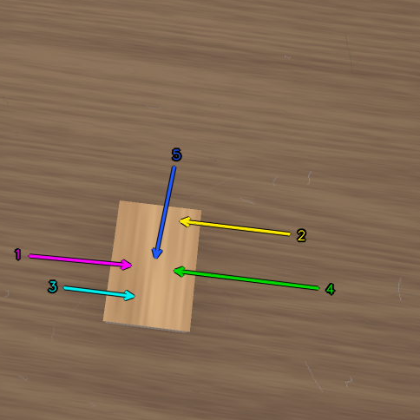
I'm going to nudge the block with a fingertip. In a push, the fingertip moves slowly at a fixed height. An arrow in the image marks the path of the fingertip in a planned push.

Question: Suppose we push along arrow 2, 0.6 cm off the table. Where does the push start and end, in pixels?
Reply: From (289, 234) to (181, 221)

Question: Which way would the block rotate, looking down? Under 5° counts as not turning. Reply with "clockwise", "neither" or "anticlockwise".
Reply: anticlockwise
